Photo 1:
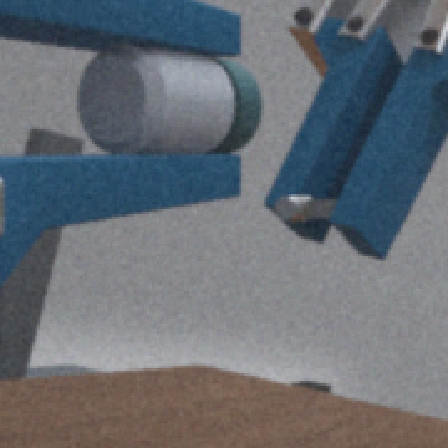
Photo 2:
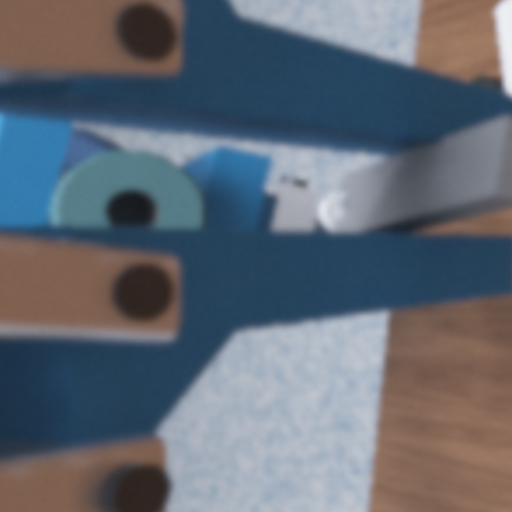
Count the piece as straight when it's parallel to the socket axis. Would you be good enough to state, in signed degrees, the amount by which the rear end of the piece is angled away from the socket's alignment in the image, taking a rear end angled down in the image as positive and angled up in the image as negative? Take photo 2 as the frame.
-3°

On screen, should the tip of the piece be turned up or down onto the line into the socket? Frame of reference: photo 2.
up

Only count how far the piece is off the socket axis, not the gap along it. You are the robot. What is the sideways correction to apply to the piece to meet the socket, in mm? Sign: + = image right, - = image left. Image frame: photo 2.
-18.9 mm

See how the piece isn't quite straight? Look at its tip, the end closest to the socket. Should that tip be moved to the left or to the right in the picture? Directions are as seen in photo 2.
Right

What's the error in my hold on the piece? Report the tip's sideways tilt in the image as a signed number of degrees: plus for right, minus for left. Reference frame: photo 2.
-4°
